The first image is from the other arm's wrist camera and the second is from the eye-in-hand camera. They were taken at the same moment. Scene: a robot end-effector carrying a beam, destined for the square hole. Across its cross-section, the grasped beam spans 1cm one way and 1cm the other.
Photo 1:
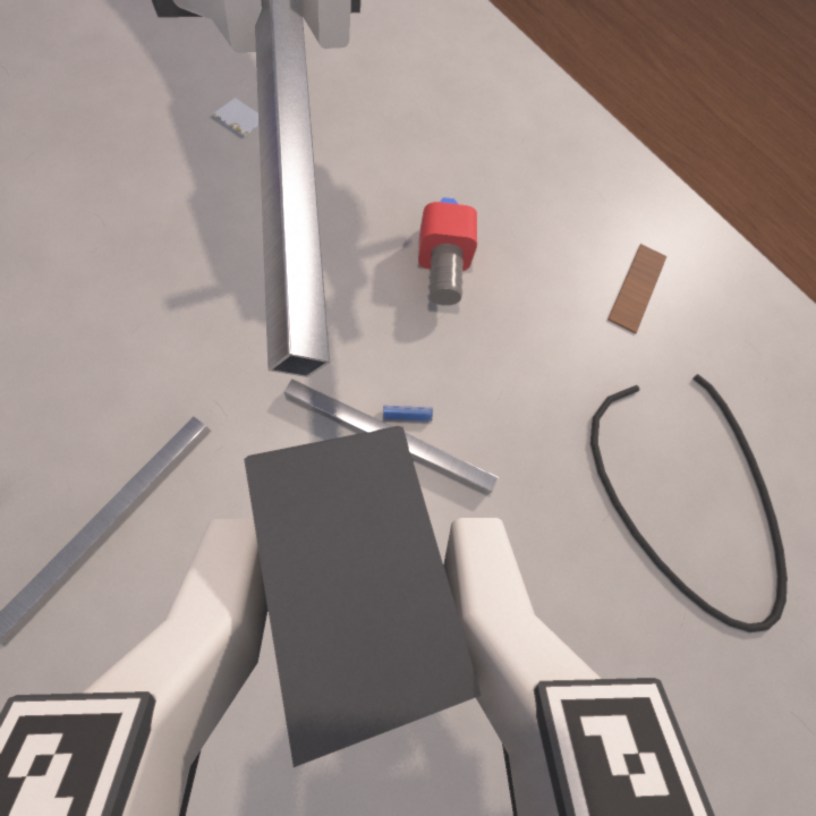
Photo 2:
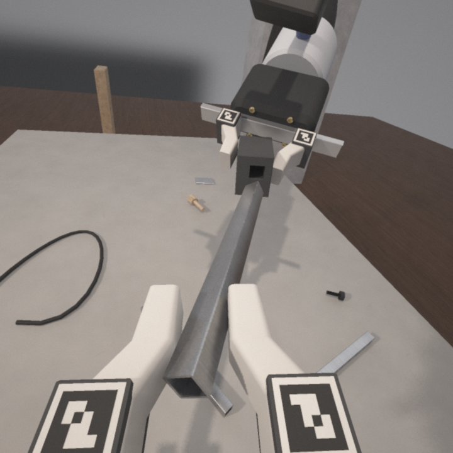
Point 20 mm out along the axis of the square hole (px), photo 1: (294, 373)
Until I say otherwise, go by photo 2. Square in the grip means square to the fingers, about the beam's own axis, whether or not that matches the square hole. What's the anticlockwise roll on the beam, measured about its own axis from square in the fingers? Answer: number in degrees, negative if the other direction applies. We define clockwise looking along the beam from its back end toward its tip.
28
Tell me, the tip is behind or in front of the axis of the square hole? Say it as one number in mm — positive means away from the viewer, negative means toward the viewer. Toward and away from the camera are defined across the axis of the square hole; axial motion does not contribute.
2
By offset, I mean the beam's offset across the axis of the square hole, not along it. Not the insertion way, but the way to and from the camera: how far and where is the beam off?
2 mm too far from the camera
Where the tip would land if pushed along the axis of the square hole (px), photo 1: (320, 465)
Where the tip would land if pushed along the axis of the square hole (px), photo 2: (254, 175)
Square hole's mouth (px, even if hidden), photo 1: (313, 463)
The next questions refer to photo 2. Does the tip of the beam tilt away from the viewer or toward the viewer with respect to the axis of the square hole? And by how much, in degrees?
6° away
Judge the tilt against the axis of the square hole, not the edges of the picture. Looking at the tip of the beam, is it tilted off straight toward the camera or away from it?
Away
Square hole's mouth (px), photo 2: (256, 172)
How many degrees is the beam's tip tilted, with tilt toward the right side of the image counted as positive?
7°
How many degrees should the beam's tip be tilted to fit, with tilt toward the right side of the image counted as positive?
-7°
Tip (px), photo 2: (254, 189)
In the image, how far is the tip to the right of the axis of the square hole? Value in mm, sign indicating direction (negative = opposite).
-2
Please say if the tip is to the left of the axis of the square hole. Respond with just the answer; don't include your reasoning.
Yes
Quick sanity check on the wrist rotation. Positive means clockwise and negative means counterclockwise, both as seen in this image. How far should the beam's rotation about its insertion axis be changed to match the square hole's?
30°
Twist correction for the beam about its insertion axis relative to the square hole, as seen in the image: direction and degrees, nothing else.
clockwise 30°
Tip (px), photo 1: (299, 366)
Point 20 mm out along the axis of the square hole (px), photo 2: (256, 185)
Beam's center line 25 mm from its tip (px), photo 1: (293, 265)
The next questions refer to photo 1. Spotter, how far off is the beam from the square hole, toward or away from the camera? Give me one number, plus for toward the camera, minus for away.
-2 mm
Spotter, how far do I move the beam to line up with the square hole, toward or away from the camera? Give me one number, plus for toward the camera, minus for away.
+2 mm
